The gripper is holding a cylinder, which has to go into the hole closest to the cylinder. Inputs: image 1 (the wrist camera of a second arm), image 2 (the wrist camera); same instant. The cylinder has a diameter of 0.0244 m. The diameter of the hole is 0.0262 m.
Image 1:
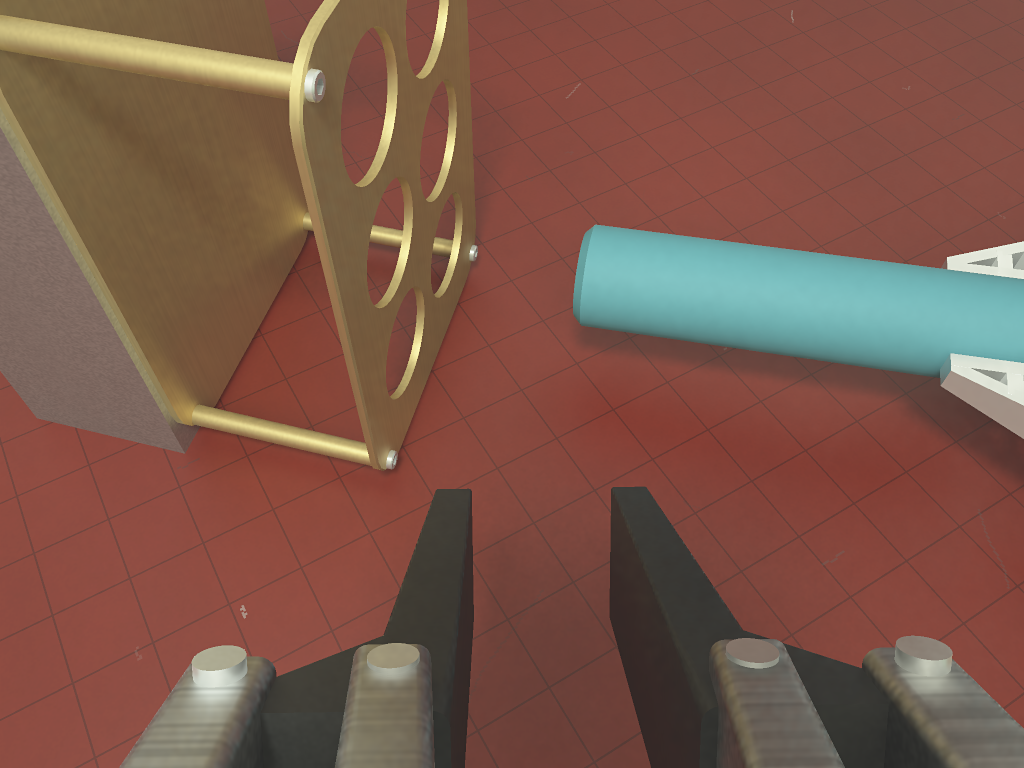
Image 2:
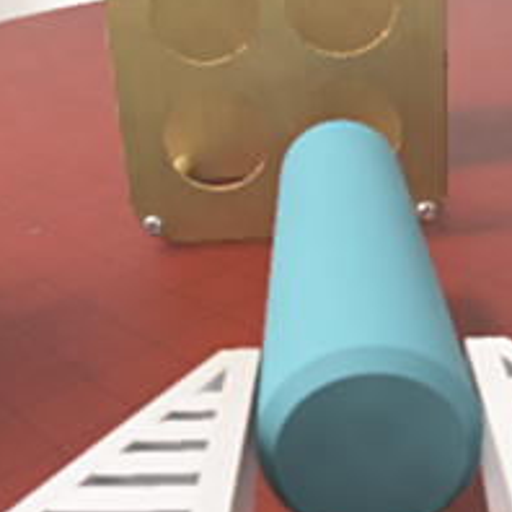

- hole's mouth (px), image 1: x=447, y=245
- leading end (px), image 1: x=580, y=274
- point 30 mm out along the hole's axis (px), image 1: x=565, y=268
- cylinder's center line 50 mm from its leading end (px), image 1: x=793, y=303
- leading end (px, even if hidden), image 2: x=340, y=176
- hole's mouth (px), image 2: x=346, y=131
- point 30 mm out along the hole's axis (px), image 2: x=347, y=172
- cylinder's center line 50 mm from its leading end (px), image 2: x=350, y=270
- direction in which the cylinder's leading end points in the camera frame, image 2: [-0.06, -0.44, 0.90]
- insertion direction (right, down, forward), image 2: [-0.03, -0.48, 0.88]
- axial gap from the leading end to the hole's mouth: 34 mm
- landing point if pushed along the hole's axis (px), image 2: x=340, y=129
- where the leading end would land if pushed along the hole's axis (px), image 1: x=445, y=248
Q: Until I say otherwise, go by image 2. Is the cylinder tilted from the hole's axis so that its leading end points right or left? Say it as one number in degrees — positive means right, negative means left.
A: -1.8
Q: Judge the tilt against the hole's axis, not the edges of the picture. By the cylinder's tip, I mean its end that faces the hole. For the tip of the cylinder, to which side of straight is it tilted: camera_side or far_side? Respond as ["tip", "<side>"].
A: ["tip", "far_side"]
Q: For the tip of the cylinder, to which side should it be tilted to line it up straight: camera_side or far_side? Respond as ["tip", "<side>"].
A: ["tip", "camera_side"]
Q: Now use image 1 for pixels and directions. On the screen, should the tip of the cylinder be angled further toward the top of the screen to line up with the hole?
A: Yes
